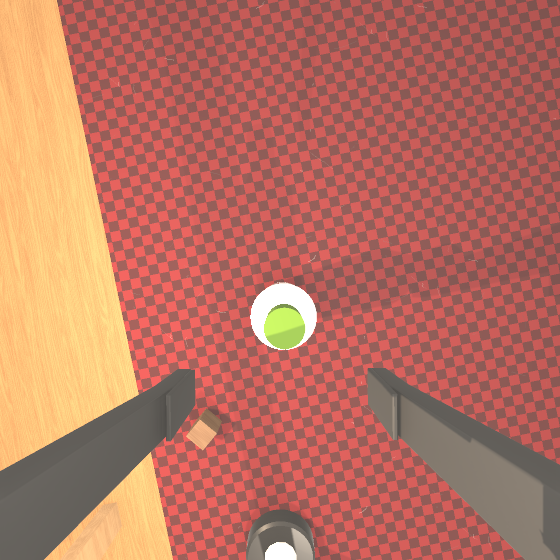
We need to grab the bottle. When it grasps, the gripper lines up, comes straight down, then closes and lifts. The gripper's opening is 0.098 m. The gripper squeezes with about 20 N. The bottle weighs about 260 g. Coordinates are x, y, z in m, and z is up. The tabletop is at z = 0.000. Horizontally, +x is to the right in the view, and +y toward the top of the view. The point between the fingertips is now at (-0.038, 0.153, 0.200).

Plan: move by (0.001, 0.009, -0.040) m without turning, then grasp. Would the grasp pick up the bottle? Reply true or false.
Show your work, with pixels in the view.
Open fingertips: (215, 350) and (350, 349)
Their height above the table: 0.160 m
Way in: clear.
The fingers overlap it by 0.014 m from their tips.
They meet a corner or a slope.
That's too steep for friction to hold.
Answer: false

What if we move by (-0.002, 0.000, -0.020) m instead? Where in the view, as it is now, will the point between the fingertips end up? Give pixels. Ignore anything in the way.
(278, 373)

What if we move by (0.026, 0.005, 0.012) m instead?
(331, 386)

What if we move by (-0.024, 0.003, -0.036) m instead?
(246, 360)

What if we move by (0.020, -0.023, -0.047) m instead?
(307, 390)
